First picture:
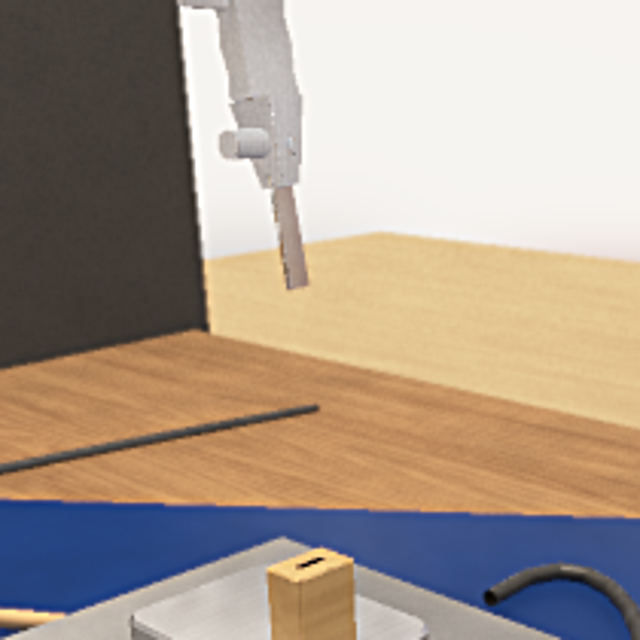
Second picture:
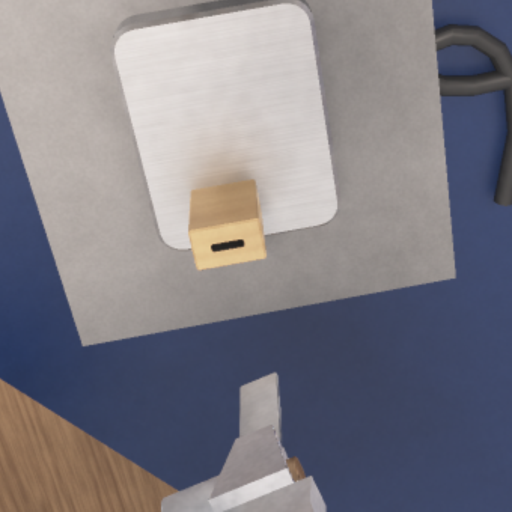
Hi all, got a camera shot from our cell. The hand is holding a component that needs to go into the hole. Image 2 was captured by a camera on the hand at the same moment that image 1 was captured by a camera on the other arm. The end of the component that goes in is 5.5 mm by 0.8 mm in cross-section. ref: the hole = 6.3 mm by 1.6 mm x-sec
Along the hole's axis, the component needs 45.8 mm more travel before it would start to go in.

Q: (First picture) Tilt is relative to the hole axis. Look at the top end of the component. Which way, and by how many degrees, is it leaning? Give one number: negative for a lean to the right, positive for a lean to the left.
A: +7.1°
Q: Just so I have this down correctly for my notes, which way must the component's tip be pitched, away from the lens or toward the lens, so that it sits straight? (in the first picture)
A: Away
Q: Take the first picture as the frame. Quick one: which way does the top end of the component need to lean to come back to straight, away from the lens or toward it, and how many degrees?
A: Toward the lens, 7.6°
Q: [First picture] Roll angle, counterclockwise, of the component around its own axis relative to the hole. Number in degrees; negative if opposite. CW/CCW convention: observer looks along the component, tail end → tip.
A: +13.3
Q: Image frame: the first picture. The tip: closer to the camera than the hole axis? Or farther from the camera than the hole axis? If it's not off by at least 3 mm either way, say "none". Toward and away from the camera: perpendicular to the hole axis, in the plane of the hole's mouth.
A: Farther
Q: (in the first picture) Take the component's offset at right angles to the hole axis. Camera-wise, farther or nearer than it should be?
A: Farther
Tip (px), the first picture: (298, 288)
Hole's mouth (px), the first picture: (310, 563)
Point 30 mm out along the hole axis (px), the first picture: (300, 394)
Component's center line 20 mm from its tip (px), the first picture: (275, 154)
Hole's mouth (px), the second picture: (227, 245)
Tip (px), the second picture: (259, 381)
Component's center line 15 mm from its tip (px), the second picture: (260, 444)
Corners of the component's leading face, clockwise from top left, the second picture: (239, 386), (276, 371), (278, 376), (242, 391)
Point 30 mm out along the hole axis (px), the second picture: (230, 342)
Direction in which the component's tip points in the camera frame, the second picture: [-0.06, -0.24, 0.97]
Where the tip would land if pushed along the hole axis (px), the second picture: (247, 222)
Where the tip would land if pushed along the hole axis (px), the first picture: (312, 550)
